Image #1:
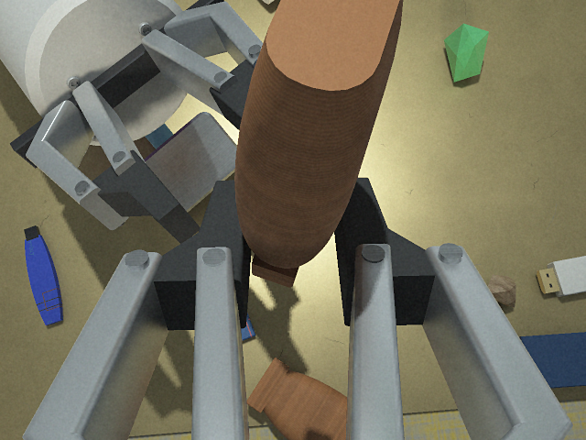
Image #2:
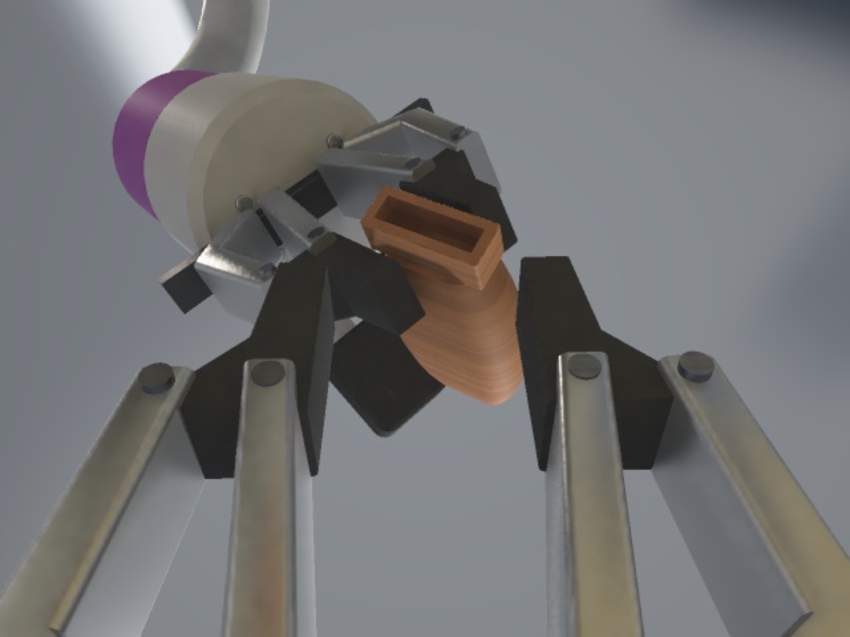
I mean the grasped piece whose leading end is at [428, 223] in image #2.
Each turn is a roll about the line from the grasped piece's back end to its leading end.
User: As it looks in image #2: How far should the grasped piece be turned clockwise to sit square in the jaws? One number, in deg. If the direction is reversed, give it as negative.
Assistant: 19
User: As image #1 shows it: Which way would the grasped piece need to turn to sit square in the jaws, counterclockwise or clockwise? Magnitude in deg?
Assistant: 19 degrees counterclockwise
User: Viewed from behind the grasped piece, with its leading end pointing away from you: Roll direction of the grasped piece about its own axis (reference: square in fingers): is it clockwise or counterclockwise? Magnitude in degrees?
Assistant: 19 degrees clockwise
